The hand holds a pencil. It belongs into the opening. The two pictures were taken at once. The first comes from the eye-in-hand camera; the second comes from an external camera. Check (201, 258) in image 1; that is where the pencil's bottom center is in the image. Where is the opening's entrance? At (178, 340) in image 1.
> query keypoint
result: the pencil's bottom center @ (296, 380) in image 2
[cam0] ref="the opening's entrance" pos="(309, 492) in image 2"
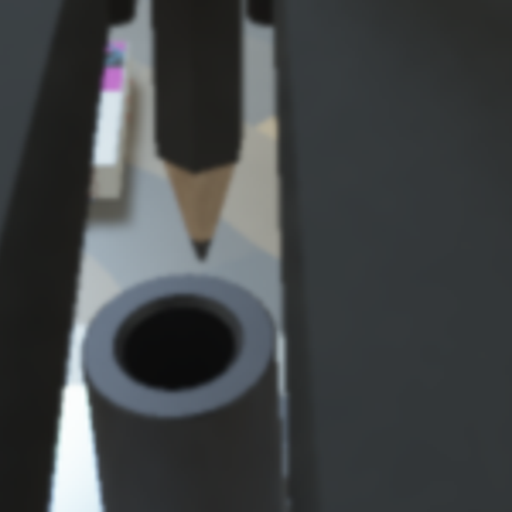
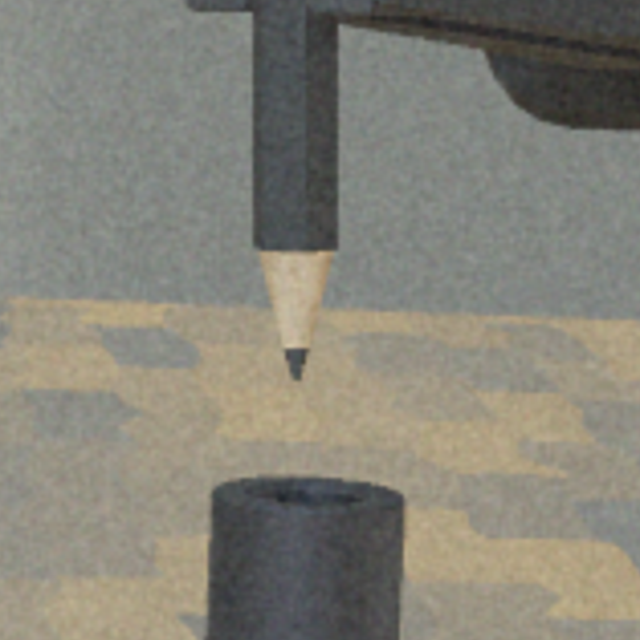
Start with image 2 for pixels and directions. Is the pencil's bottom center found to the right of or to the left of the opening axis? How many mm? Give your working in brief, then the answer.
Bottom at (296, 380), opening at (309, 492)
Gap along the axis ≈ 11.7 mm
Pushed straight in, it lands at (291, 487)
Its miss has a component of 17.9 px to the left
Scale that way ≈ 9.44 px/mm
Offset = 17.9 / 9.44 = 1.9 mm
So: left, 1.9 mm

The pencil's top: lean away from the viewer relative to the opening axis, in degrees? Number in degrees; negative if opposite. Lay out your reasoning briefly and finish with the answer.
If it were straight, the pencil would be seen about 81° from end-on
It's seen about 83° from end-on
Its top leans 83 - 81 = 2° away from the viewer, so its bottom points toward the viewer
So: 2

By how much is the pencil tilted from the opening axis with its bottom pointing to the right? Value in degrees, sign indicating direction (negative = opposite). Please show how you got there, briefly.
Bottom at (296, 380)
30 mm back along its center line: (295, 98)
If it were straight, that would be at (308, 99)
The difference has a component of 13.4 px to the left
At about 9.58 px/mm, that's 13.4 / 9.58 = 1.4 mm
Its top leans asin(1.4 / 30) = 3° that way, so its bottom points to the right
So: 3
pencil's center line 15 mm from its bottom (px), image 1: (200, 136)
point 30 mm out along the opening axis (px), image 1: (155, 104)
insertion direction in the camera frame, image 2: [-0.06, 0.98, 0.17]
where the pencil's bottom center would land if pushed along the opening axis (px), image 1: (209, 346)

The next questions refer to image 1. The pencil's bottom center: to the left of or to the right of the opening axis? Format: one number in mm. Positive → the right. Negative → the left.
3.1
